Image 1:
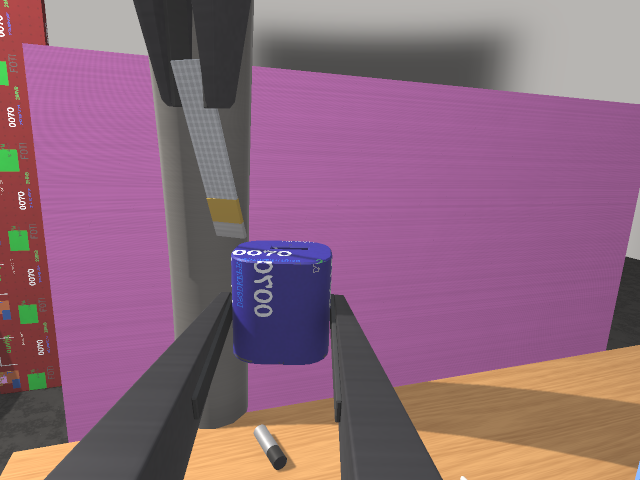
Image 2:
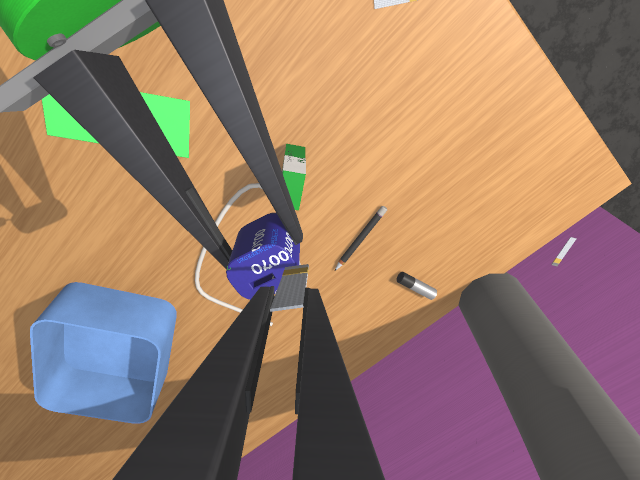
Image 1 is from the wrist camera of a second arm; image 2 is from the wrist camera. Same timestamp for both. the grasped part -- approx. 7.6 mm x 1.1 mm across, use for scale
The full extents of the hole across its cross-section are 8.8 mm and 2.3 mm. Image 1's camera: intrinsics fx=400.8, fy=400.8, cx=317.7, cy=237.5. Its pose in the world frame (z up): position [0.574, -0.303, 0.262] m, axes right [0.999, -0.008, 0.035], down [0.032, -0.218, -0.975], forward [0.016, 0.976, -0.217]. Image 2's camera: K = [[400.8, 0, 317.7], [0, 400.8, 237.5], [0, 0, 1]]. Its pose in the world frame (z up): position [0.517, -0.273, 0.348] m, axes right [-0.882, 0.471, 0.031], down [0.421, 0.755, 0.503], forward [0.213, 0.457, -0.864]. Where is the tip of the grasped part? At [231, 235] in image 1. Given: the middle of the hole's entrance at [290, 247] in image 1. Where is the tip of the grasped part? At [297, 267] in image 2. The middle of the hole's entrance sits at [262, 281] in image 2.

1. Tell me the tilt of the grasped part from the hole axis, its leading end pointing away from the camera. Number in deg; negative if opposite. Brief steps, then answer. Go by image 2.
If it were straight, the grasped part would be seen about 33° from end-on
It's seen about 14° from end-on
Its tail end leans 33 - 14 = 19° nearer to the camera, so its leading end points further from the camera
=> 19
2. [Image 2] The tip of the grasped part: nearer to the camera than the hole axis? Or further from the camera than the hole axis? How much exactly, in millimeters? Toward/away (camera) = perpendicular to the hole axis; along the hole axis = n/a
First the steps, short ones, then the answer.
Image 2: leading end at [297, 267], hole at [262, 281]
Image 1: leading end at [231, 235], hole at [290, 247]
Let g be the gap along the axis, d the offset away from image 2's camera, and s the offset to the right in image 2
s ≈ 10.9 mm
In image 2 it looks -6.1 mm out along the axis: 0.58 g + 0.81 d - 0.06 s = -6.1
In image 1 it looks 2.7 mm out along the axis: 0.96 g + 0.21 d + 0.17 s = 2.7
Solving: g = 2.8 mm, d = -8.7 mm
=> 8.7 mm nearer
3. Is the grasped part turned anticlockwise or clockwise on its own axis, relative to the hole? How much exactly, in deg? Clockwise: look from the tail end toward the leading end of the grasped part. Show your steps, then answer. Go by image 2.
Across its leading end, its midline runs from [285, 268] to [308, 265]
Matched to the hole, that would run from [286, 272] to [307, 261]
So it's rolled about 20° clockwise
=> 20° clockwise
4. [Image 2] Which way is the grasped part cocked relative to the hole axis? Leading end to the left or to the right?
right
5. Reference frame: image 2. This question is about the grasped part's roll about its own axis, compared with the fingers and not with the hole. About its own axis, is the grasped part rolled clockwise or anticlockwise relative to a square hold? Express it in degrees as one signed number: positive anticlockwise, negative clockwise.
10
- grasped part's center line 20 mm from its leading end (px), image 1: [211, 155]
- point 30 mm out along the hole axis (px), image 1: [291, 118]
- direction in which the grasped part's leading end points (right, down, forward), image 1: [0.10, 0.85, 0.53]
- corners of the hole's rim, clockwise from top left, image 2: [249, 283], [271, 273], [275, 278], [253, 288]
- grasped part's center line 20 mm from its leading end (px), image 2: [292, 284]
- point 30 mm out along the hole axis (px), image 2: [251, 344]
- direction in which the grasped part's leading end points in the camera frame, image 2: [0.01, -0.17, 0.99]
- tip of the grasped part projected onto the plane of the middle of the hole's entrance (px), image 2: [297, 262]
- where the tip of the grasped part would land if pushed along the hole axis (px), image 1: [231, 246]
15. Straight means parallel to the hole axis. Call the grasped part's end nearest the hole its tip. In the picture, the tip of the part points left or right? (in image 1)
right
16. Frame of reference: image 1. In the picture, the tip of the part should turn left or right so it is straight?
left
